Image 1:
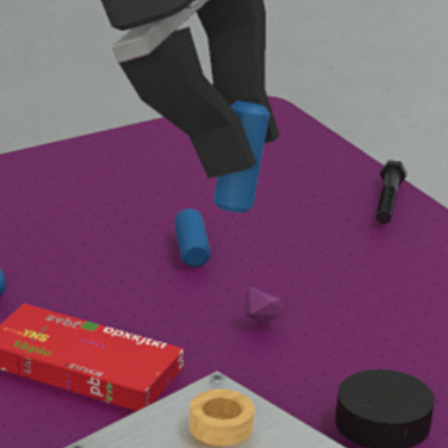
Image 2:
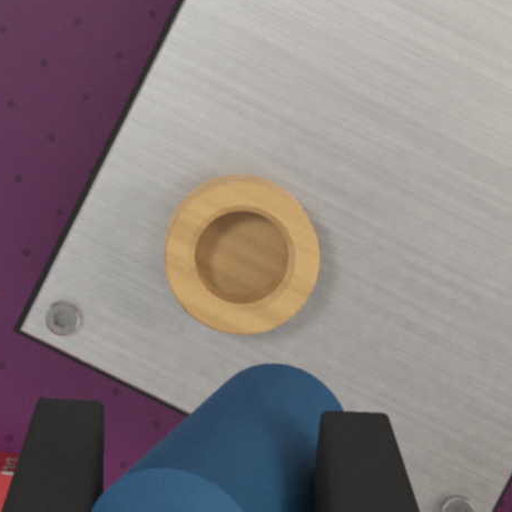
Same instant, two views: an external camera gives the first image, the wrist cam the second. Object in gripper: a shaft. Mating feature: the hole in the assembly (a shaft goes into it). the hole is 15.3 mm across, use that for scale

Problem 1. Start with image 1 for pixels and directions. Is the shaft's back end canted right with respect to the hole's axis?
yes
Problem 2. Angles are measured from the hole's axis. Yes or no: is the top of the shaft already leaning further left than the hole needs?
no
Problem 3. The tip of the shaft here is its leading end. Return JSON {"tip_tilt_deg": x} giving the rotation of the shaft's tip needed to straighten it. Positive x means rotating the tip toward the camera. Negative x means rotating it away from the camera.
{"tip_tilt_deg": -17}
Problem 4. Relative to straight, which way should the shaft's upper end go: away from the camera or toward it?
Its upper end should go toward the camera.
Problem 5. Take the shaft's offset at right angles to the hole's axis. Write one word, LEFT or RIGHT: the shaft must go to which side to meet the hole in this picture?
RIGHT
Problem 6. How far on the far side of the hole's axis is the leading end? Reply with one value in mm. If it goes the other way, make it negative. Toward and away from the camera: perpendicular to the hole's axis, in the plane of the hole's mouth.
+0.2
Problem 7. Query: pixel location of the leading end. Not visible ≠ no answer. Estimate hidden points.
(232, 209)
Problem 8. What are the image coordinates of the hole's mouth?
(222, 406)
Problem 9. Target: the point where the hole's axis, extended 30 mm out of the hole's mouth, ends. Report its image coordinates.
(226, 341)
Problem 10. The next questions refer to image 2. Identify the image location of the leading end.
(282, 430)
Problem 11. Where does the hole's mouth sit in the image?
(241, 258)
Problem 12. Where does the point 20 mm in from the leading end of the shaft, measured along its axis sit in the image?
(227, 497)
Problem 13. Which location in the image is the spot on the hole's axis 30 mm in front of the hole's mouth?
(251, 299)
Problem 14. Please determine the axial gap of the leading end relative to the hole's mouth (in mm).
85.3 mm
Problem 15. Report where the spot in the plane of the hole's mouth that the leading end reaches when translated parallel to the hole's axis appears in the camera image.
(242, 264)
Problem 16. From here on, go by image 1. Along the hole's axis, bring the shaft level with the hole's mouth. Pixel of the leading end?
(219, 406)
